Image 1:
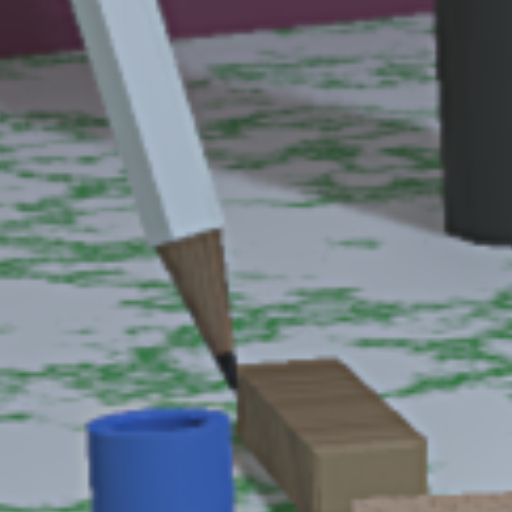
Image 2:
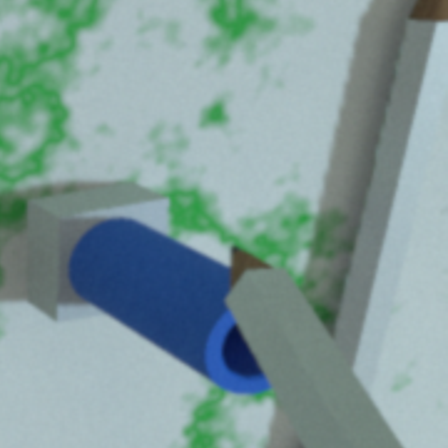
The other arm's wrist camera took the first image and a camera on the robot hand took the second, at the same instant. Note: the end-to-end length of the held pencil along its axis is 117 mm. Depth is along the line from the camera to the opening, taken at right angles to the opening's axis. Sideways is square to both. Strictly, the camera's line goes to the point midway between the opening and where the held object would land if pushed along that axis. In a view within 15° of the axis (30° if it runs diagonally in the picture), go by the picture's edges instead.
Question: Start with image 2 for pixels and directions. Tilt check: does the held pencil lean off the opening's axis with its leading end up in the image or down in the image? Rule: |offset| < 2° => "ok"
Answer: Up
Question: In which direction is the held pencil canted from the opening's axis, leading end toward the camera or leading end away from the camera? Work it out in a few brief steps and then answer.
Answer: Leading end at (233, 248)
30 mm back along its center line: (299, 358)
If it were straight, that would be at (401, 328)
The difference has a component of 54.6 px toward the camera
At about 8.93 px/mm, that's 54.6 / 8.93 = 6.1 mm
Its tail end leans asin(6.1 / 30) = 12° that way, so its leading end points away from the camera
So: Away
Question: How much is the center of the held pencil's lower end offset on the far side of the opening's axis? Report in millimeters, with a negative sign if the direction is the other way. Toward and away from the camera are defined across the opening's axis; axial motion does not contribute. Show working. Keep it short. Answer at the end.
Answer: Image 2: leading end at (233, 248), opening at (258, 344)
Image 1: leading end at (235, 391), opening at (157, 421)
Let g be the gap along the axis, d the offset away from image 2's camera, and s the offset downward in image 2
s ≈ -7.9 mm
In image 2 it looks -8.3 mm out along the axis: 0.59 g + 0.81 d + 0.03 s = -8.3
In image 1 it looks 2.4 mm out along the axis: 0.98 g - 0.2 d - 0.02 s = 2.4
Solving: g = 0.2 mm, d = -10.1 mm
So: -10.1
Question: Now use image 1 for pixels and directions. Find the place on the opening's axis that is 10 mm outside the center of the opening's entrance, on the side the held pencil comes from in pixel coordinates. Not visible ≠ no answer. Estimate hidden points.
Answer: (150, 308)
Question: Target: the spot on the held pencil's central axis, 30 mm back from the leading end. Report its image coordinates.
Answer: (135, 70)
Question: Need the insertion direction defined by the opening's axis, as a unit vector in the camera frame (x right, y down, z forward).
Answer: [0.02, 0.97, 0.24]
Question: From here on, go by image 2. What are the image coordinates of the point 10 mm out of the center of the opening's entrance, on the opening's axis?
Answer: (307, 372)
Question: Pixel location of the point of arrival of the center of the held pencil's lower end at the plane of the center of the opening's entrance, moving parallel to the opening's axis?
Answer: (232, 247)
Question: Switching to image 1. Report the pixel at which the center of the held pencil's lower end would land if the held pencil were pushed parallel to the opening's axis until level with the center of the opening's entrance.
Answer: (235, 394)
